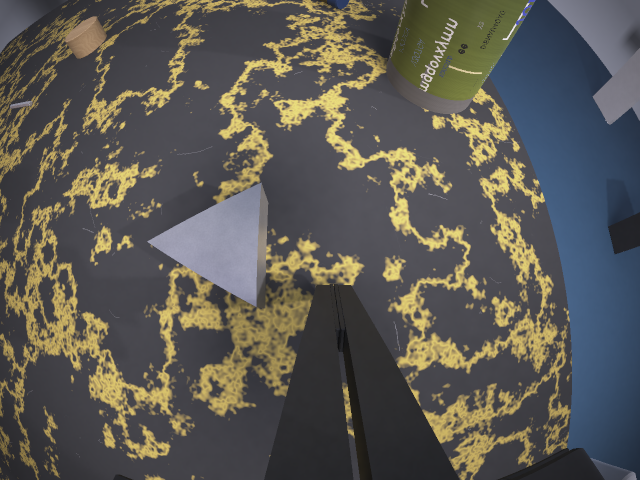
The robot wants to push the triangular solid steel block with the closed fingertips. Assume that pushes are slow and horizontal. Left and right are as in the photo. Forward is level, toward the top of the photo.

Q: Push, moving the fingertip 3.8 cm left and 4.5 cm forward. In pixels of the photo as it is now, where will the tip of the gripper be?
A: [255, 200]

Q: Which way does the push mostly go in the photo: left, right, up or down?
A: up

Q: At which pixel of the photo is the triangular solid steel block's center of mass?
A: [224, 247]

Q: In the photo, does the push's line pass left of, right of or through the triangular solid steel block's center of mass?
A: Right of it

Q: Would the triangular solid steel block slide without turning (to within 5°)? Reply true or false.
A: false

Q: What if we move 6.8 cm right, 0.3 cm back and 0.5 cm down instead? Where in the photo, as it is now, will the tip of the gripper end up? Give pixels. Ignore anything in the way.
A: [462, 296]

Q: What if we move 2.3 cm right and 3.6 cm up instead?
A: [410, 283]
